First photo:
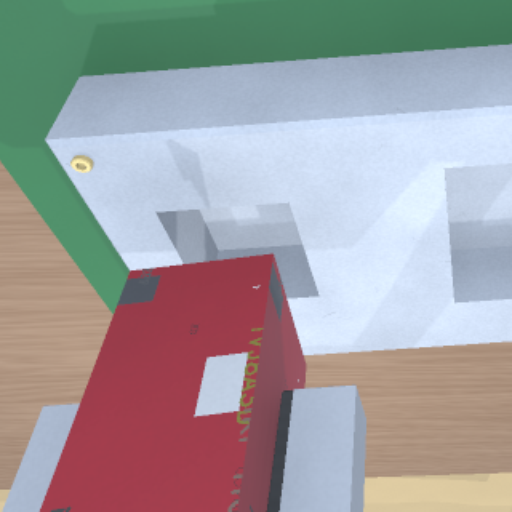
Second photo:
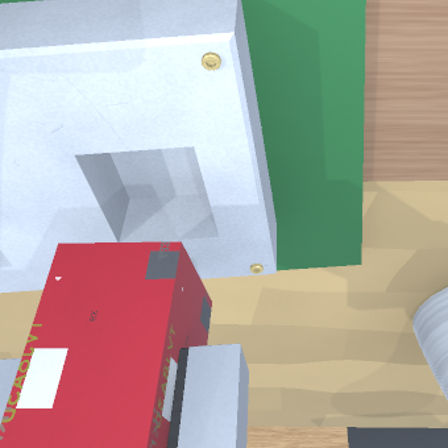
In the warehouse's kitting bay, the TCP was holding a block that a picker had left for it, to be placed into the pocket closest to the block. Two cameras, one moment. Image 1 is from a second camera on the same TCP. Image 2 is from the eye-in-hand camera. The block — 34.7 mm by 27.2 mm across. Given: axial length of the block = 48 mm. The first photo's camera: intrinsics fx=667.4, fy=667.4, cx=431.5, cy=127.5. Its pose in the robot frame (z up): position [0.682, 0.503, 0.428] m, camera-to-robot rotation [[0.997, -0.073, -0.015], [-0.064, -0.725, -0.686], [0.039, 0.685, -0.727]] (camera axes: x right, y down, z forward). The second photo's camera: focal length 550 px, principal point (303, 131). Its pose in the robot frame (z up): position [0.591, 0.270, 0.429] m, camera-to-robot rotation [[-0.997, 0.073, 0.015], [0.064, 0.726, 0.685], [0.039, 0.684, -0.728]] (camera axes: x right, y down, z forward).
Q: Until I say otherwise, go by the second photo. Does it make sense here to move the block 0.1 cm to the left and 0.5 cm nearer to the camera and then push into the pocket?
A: No. Tilt the block's back end 9 deg nearer to the camera, pivoting on its leading end. Then make that move, and push it straight in.

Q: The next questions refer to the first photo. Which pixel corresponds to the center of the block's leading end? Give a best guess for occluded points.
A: (224, 321)

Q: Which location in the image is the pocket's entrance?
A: (244, 257)

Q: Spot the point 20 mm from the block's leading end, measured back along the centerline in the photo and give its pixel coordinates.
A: (207, 410)

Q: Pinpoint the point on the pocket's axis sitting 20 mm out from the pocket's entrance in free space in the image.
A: (228, 336)

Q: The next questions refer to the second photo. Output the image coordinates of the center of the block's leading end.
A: (142, 275)

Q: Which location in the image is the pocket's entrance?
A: (152, 199)

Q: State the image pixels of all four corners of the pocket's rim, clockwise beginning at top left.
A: (74, 155), (193, 146), (219, 236), (118, 244)

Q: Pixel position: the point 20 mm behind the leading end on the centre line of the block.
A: (124, 362)

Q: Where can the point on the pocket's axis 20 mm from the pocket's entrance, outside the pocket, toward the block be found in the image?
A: (139, 265)

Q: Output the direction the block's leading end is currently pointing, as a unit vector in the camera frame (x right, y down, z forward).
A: [0.02, -0.79, 0.62]

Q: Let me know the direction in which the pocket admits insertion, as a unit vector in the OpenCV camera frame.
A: [-0.04, -0.68, 0.73]

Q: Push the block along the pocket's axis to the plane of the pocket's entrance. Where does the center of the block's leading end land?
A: (155, 211)

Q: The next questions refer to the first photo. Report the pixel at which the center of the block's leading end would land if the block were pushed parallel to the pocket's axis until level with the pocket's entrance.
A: (240, 244)

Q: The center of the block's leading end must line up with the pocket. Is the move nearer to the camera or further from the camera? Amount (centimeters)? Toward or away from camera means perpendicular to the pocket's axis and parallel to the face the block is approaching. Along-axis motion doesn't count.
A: 0.5 cm further

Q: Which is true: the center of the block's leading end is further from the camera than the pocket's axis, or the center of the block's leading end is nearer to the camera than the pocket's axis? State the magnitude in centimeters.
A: 0.5 cm nearer
